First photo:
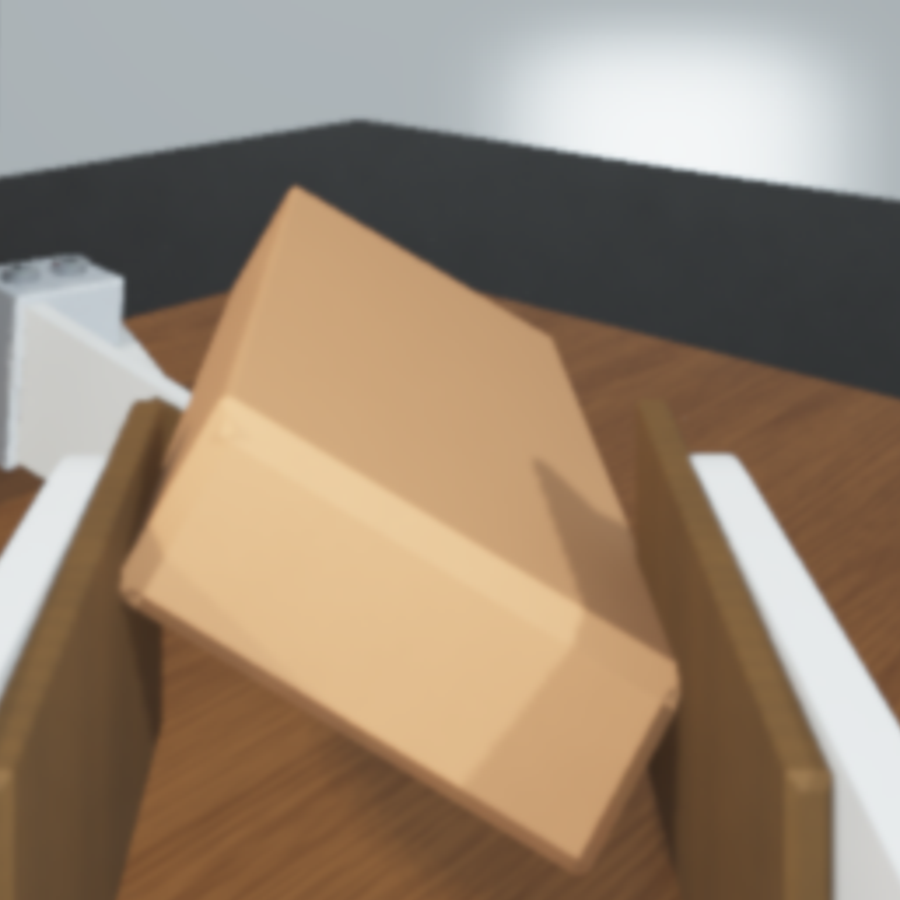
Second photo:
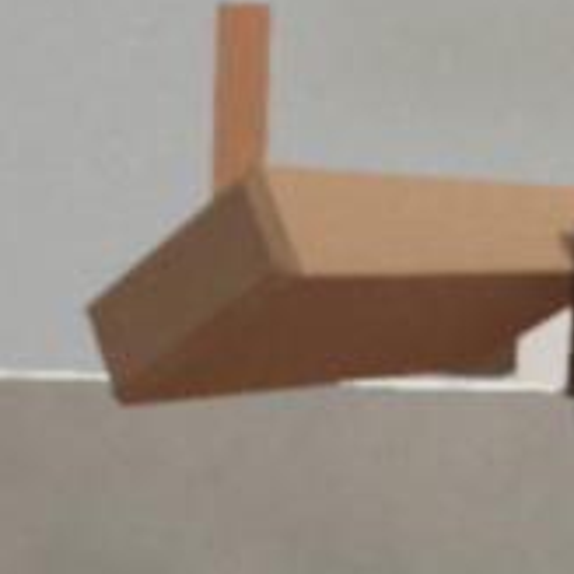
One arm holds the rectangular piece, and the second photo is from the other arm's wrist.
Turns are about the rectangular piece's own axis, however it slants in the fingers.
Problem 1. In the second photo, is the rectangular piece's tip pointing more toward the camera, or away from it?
toward
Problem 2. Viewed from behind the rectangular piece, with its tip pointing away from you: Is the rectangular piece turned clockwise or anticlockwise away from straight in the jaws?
clockwise
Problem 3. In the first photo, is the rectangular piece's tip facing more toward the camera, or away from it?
away
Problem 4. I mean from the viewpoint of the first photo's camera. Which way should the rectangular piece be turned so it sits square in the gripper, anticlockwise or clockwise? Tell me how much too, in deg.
anticlockwise, 30°
